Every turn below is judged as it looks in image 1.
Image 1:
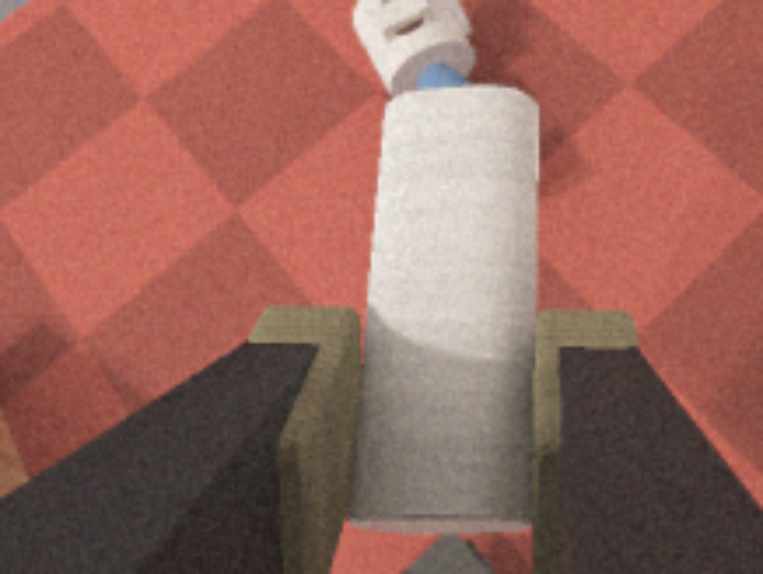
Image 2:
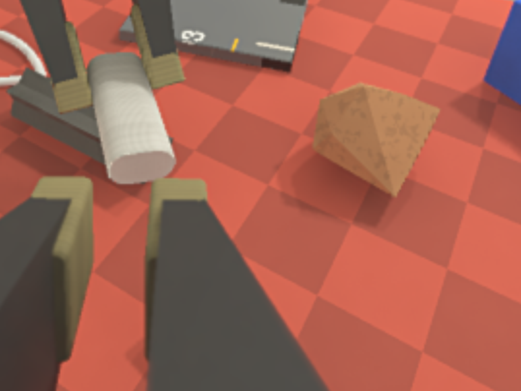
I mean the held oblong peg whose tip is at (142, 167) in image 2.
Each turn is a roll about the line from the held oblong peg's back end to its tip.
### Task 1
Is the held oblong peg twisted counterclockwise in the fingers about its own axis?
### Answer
Yes
